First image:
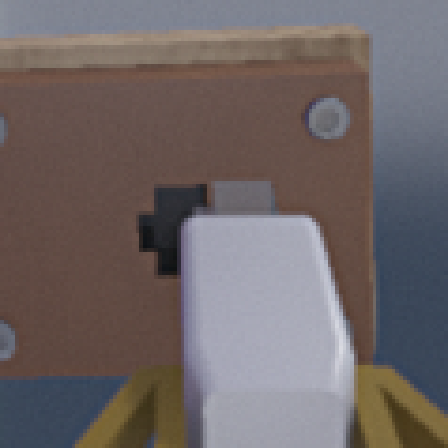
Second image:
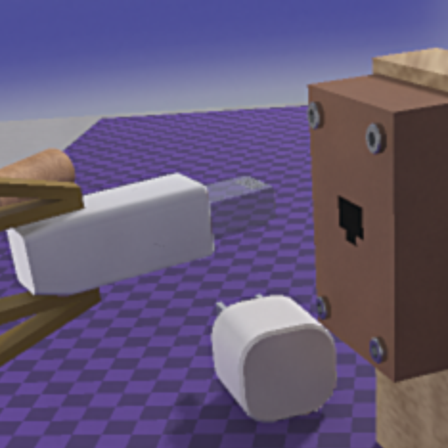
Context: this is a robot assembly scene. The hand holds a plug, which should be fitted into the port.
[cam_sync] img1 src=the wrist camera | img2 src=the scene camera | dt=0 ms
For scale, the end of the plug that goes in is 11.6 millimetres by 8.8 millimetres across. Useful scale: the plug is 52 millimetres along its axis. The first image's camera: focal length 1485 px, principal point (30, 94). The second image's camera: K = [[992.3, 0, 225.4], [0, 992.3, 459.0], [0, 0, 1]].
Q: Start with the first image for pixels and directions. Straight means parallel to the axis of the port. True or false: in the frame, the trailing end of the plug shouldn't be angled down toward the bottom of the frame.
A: True

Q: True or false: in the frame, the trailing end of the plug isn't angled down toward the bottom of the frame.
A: False

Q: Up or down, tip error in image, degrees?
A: Up 8°

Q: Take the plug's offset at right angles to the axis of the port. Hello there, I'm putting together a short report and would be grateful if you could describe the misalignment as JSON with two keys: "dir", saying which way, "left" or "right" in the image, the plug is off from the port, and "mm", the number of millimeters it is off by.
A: {"dir": "right", "mm": 6.2}

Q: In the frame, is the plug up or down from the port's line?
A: It's up from the line in the frame.

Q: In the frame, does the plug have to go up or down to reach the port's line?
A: It has to go down in the frame.

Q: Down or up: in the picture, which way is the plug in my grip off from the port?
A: up
